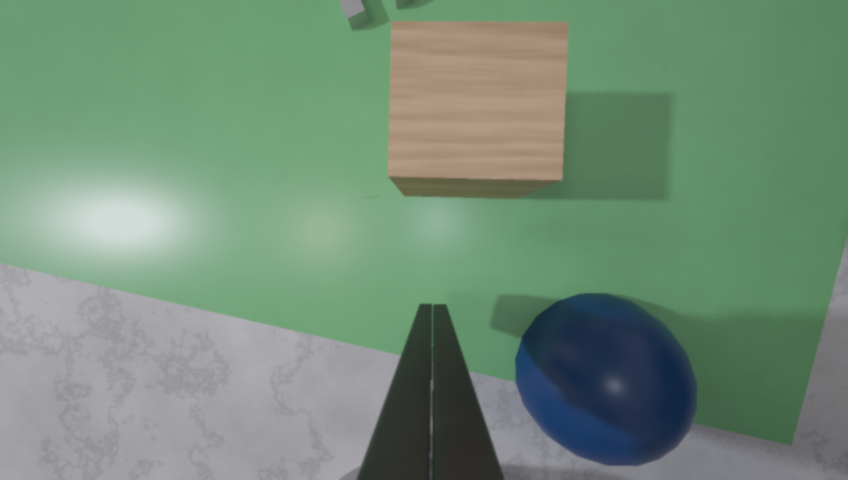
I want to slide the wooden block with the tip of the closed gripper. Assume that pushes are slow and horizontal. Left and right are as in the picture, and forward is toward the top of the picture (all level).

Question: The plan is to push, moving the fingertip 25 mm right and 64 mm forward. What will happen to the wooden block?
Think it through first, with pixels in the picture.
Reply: The push goes from [432, 321] to [497, 156].
In the picture, it goes mostly up.
The center of mass is at [467, 129].
The push's line passes right of the center of mass.
Pushing up, right of the center of mass, turns it counterclockwise.
Answer: It slides, and turns counterclockwise by about 20° (seen from above).
